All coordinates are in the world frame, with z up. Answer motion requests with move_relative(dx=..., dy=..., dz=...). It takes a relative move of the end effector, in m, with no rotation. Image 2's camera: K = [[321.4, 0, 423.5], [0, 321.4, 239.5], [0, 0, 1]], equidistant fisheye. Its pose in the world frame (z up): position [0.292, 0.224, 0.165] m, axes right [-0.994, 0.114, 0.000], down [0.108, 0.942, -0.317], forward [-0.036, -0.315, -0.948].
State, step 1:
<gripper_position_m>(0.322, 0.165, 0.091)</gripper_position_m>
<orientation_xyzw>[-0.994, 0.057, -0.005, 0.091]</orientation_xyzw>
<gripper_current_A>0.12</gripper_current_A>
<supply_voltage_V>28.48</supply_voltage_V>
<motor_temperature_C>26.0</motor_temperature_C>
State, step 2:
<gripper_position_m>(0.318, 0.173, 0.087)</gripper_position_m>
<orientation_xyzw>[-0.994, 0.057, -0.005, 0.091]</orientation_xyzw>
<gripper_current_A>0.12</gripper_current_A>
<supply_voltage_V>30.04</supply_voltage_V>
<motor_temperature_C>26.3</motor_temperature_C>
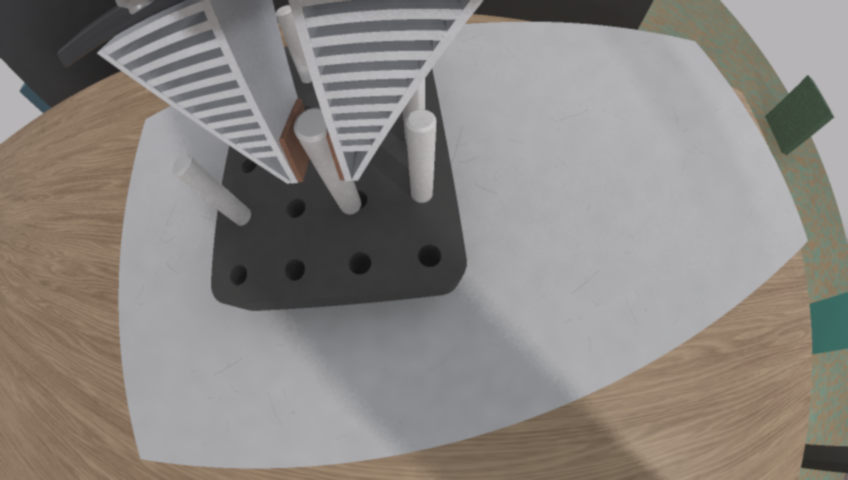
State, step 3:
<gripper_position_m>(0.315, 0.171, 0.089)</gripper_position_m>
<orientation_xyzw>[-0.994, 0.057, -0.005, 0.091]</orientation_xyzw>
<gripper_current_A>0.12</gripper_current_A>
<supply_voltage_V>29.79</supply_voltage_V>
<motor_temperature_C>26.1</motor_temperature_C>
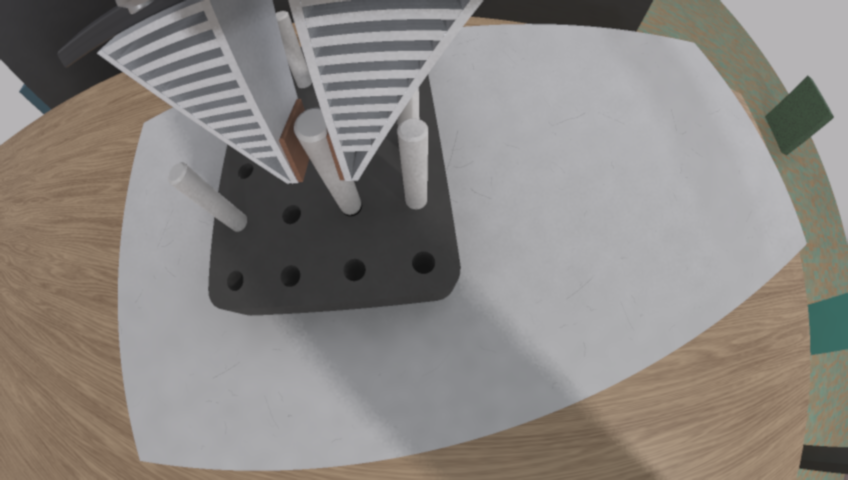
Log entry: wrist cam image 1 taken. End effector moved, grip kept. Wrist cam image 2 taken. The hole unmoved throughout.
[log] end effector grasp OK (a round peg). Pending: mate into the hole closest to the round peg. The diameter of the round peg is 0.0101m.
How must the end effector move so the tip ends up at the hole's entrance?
move_relative(dx=0.000, dy=0.000, dz=-0.002)
